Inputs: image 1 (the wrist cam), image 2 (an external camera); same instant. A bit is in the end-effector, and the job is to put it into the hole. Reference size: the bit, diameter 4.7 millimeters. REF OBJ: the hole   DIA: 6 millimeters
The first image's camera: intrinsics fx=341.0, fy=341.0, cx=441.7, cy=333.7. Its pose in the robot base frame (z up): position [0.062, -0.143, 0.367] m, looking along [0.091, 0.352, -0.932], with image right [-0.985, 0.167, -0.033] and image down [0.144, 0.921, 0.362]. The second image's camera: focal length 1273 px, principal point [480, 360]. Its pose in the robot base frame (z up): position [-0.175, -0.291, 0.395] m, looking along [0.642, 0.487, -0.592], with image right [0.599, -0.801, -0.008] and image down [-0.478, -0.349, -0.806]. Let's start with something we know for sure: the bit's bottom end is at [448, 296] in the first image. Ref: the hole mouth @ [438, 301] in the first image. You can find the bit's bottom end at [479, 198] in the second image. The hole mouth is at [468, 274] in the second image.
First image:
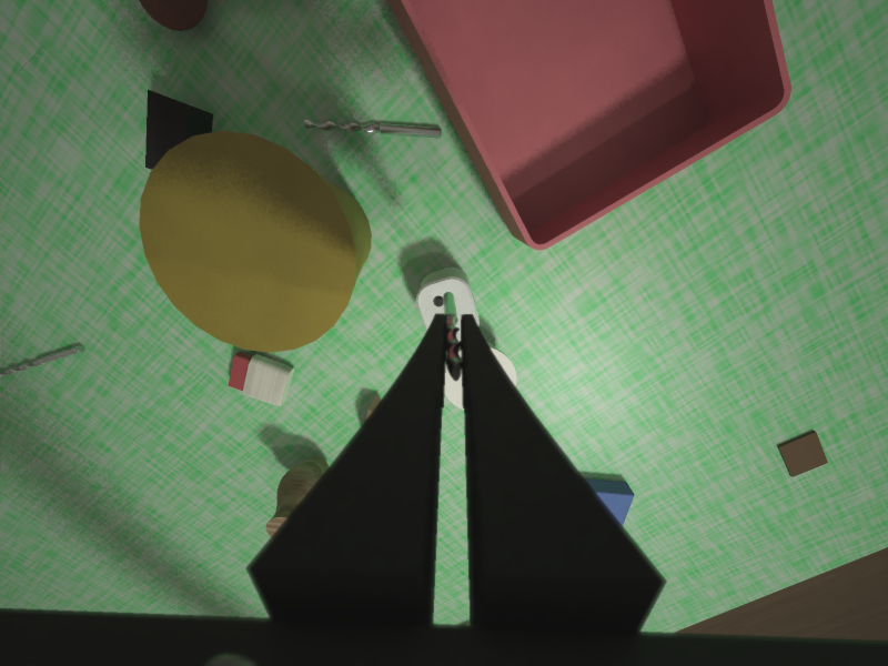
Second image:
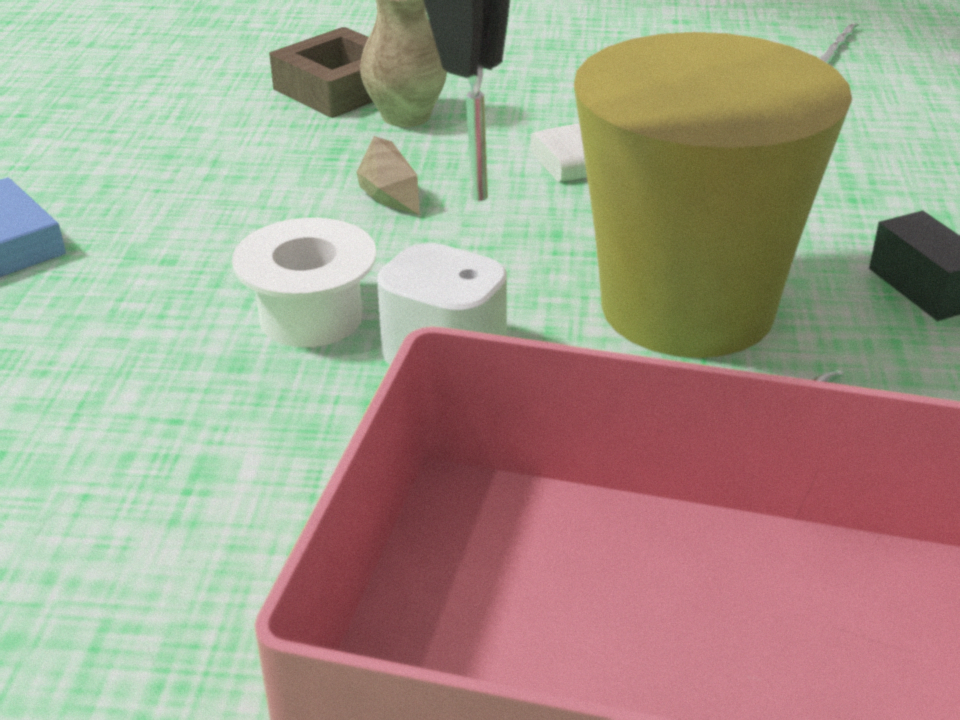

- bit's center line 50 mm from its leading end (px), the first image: [453, 340]
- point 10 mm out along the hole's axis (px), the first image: [437, 306]
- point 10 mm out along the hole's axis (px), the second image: [468, 245]
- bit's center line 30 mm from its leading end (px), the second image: [475, 98]
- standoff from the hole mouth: 32.1 mm
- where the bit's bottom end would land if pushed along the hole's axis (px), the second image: [480, 296]
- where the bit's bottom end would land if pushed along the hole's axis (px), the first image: [449, 280]
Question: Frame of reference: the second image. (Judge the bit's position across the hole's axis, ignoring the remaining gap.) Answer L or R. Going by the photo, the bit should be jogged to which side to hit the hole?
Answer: L
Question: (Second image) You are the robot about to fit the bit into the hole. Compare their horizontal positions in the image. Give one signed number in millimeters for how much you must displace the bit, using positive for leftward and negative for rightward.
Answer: +3.4 mm
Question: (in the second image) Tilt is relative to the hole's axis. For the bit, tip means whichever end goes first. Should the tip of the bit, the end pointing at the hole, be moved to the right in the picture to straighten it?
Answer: No
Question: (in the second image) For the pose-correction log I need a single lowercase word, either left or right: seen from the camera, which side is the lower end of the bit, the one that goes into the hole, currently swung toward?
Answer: right
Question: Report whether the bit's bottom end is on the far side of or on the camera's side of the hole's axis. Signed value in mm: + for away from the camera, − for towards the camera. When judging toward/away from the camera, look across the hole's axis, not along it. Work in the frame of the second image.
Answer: -11.9
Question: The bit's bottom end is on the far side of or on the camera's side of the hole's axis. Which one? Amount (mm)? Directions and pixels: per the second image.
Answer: camera's side, 11.9 mm
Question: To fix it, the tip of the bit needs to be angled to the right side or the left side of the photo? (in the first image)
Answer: It needs to be angled to the right side.
